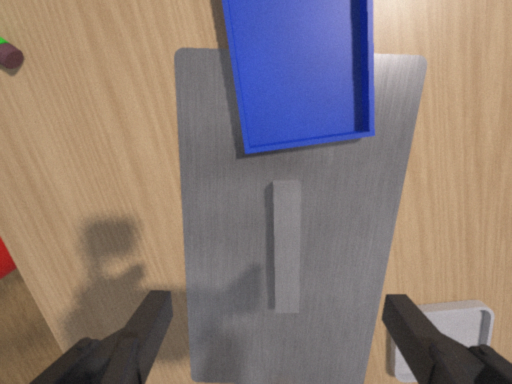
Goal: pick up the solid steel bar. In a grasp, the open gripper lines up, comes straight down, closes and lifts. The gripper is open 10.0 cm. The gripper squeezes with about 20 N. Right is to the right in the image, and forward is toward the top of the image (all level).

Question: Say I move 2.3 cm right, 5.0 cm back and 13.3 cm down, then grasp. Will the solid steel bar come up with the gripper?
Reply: Yes.

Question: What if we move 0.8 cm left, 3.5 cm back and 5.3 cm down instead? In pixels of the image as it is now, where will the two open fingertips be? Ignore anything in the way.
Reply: (187, 293) and (331, 295)

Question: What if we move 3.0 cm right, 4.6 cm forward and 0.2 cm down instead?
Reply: (233, 211) and (467, 215)

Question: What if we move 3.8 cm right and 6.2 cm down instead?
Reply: (254, 242) and (400, 244)

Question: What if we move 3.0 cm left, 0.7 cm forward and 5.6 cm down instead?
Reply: (151, 236) and (303, 238)

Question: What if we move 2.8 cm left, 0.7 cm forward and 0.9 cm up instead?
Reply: (102, 304) and (330, 308)

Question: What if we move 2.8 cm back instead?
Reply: (177, 350) and (375, 354)

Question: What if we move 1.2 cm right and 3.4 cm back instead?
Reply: (201, 359) and (397, 363)

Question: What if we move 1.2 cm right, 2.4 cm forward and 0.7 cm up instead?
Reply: (190, 269) and (427, 272)
